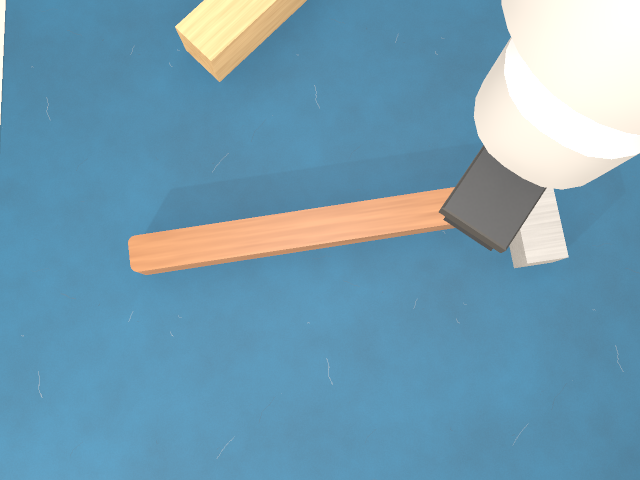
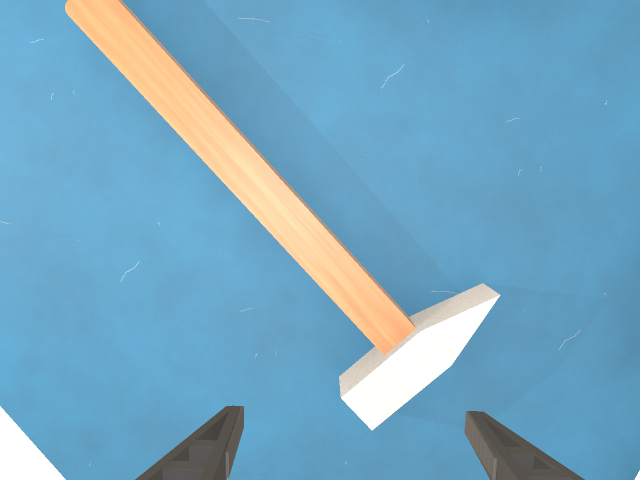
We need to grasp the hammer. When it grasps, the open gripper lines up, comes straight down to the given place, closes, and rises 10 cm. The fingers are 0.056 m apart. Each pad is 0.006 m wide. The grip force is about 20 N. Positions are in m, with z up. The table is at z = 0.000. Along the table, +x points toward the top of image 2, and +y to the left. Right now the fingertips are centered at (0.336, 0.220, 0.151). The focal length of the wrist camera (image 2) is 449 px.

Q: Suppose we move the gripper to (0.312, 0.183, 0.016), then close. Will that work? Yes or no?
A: No

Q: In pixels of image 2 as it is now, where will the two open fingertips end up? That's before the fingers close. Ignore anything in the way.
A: (351, 325) and (451, 327)

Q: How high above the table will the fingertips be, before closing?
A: 0.016 m

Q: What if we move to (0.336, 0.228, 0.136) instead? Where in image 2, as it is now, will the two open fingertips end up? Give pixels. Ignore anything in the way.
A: (225, 387) and (420, 391)

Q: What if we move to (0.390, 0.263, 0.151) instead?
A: (55, 200) and (293, 205)

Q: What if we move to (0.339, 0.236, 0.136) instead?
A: (195, 375) and (391, 379)

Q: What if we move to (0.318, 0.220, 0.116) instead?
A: (262, 407) and (429, 411)

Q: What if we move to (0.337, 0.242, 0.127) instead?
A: (185, 370) and (368, 374)

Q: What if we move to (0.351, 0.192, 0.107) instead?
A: (345, 307) and (507, 310)

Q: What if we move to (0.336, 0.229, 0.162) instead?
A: (197, 441) and (440, 446)
